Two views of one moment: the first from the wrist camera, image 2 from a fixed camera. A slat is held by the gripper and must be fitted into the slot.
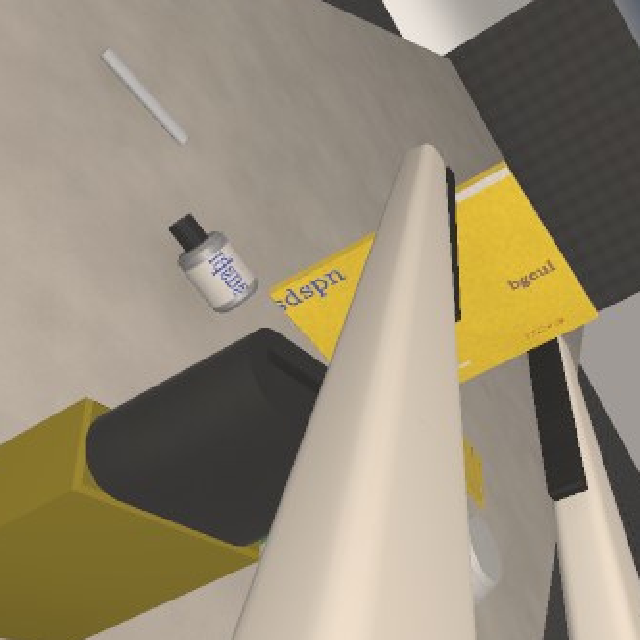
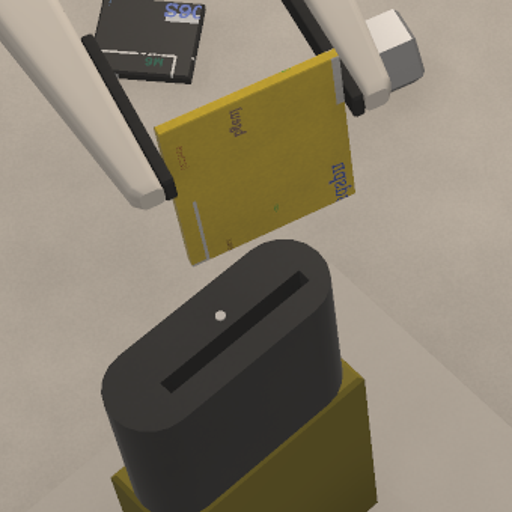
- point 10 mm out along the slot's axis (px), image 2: (230, 304)
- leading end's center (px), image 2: (272, 226)
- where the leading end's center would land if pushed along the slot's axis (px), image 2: (277, 259)
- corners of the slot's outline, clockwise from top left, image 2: (160, 383), (298, 270), (309, 280), (171, 393)

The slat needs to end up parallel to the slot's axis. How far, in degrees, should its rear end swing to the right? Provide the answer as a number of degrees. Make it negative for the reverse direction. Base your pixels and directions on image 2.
1
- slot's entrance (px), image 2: (235, 331)
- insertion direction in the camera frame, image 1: [-0.85, 0.46, 0.25]
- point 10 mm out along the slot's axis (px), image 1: (366, 371)
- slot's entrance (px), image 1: (324, 392)
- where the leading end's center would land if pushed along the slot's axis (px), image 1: (273, 386)
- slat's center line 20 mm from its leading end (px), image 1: (427, 307)
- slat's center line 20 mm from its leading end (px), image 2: (261, 167)

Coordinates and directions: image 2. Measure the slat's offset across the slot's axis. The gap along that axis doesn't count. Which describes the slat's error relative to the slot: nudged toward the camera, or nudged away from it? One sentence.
It's nudged away from the camera.

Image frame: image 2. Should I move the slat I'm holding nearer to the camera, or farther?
I should move it nearer.
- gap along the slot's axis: 11.9 mm

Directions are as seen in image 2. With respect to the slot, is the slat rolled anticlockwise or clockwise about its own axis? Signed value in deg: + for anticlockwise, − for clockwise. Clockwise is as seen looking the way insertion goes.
-16

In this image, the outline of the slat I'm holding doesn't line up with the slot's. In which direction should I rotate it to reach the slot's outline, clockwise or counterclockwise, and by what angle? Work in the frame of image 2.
Counterclockwise, 16°.
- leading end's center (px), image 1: (328, 357)

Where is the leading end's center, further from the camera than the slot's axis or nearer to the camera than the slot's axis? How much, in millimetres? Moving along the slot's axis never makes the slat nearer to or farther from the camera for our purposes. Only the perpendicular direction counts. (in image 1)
16.2 mm nearer

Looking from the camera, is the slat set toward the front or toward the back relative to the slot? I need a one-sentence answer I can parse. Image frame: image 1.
It is set toward the front.
